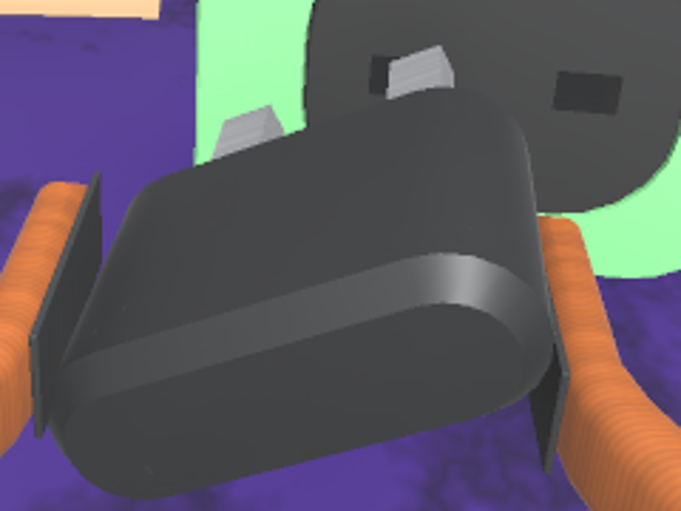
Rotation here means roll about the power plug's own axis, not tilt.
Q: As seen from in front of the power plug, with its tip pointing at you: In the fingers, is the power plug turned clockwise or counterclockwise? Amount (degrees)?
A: clockwise, 28°

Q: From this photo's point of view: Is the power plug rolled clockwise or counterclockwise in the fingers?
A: counterclockwise
